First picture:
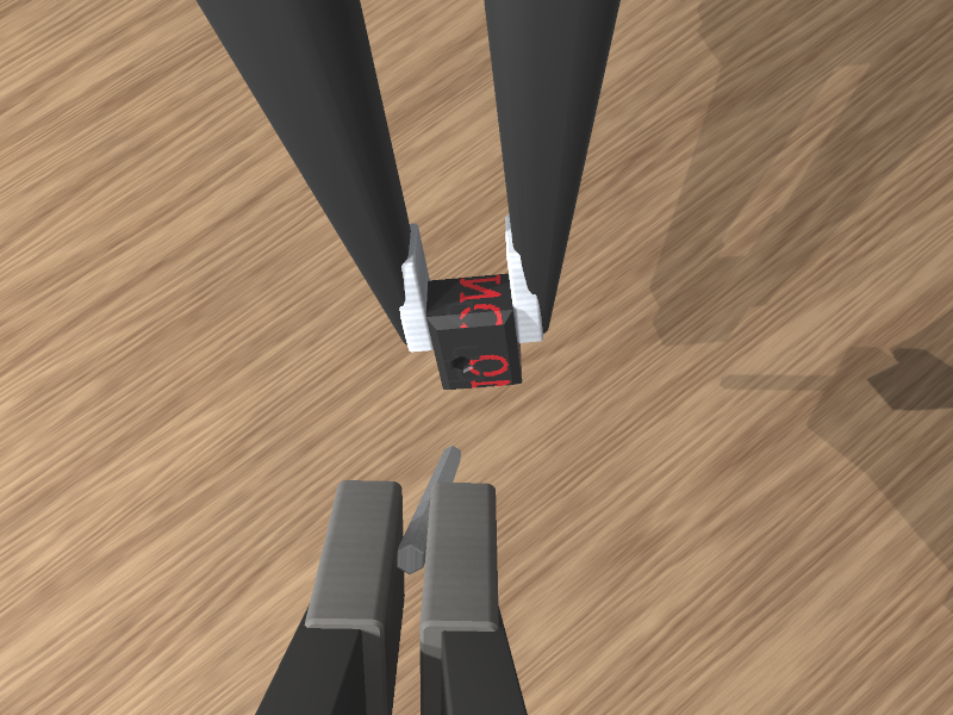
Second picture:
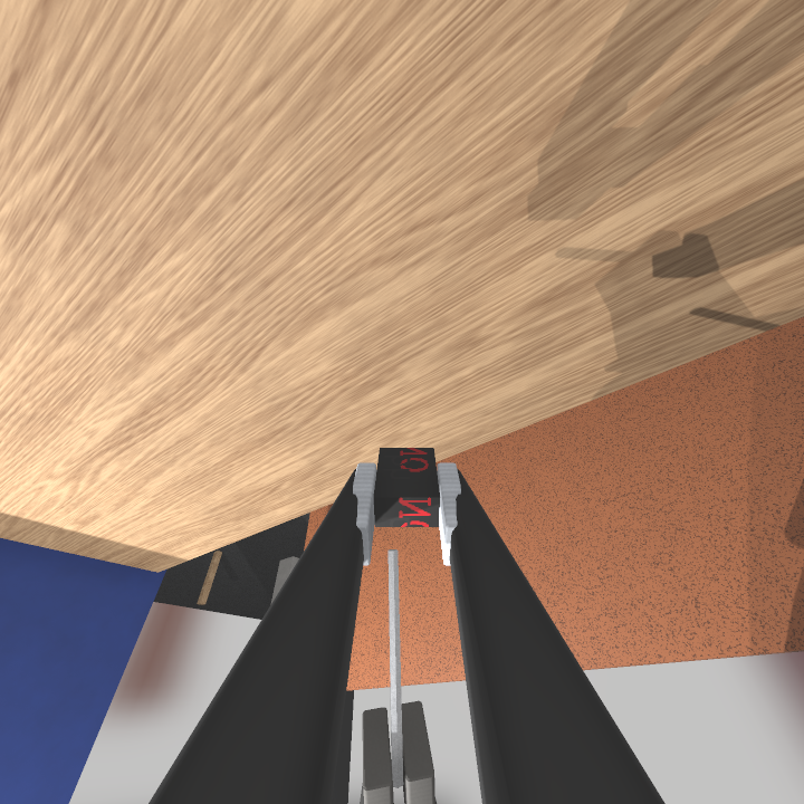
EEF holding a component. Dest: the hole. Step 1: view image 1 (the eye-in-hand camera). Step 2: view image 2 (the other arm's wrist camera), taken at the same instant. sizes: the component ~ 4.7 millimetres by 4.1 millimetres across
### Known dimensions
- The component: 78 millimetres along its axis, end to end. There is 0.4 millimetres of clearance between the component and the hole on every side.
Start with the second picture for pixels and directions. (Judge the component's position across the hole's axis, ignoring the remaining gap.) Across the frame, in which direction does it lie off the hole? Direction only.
left

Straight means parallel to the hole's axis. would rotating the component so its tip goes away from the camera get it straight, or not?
no

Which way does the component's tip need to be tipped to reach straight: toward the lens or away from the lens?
Toward the lens, by 43°.

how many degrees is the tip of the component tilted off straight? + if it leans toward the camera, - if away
-43°
